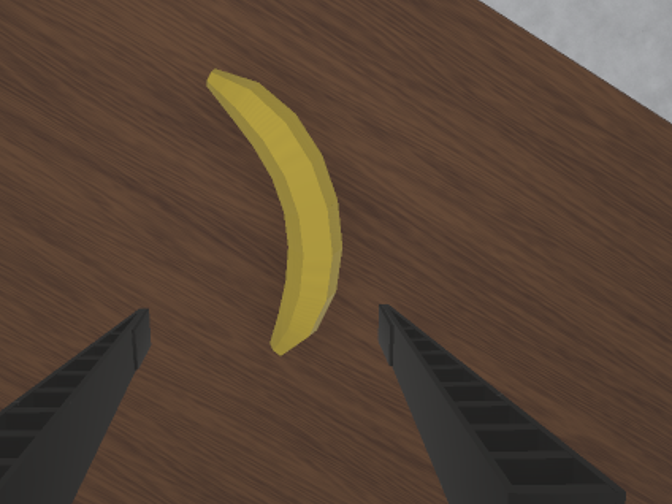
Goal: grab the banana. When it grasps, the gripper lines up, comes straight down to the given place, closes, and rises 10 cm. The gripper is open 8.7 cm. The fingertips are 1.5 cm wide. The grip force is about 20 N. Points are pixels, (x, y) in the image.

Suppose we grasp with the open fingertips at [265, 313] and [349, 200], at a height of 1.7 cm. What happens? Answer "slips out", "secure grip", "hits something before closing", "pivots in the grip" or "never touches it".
slips out
